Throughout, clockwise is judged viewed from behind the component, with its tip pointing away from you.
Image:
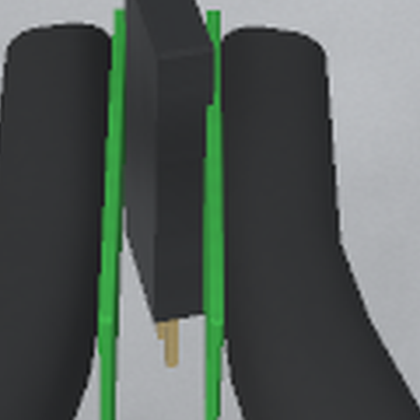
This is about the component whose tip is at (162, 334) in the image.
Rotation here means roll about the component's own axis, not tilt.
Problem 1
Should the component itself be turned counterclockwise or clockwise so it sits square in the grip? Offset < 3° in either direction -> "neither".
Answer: clockwise
